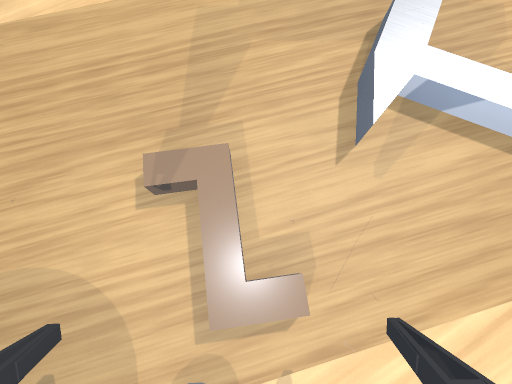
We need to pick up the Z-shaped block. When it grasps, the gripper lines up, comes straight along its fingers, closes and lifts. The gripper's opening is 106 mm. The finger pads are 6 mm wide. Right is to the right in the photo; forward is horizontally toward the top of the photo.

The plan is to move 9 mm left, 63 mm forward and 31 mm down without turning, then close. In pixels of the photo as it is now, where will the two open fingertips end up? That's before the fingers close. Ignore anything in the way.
(110, 177) and (323, 174)

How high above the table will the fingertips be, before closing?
22 mm

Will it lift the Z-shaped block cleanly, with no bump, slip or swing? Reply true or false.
false
